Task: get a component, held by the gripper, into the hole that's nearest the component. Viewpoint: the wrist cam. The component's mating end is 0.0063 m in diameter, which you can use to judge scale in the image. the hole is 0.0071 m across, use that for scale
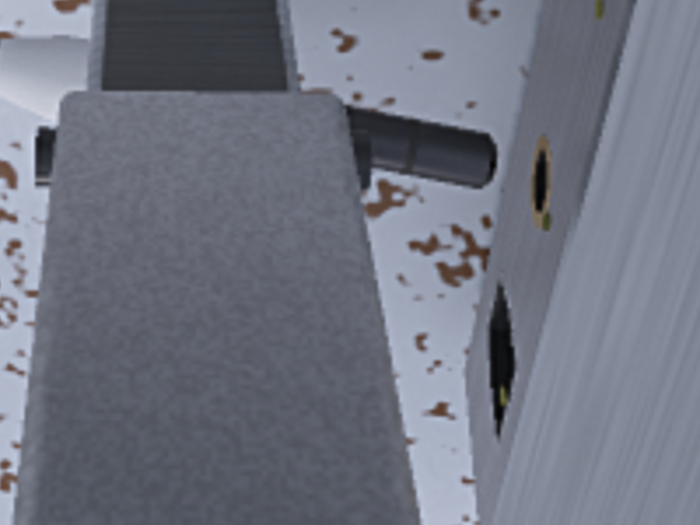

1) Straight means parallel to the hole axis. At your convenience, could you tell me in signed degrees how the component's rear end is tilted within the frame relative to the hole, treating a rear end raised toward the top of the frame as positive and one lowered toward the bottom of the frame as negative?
+4°

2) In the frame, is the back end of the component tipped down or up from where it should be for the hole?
up

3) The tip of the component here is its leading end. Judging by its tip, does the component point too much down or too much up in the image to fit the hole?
down

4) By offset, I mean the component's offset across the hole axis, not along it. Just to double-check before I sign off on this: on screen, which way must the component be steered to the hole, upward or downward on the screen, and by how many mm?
Downward, 1 mm

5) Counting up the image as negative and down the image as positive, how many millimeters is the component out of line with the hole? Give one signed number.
-1 mm

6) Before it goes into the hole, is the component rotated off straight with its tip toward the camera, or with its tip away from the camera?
It's rotated with its tip away from the camera.

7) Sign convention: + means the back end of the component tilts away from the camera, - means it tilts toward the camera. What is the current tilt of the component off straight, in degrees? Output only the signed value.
-5

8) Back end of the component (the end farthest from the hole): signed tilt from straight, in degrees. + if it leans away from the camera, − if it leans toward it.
-5°
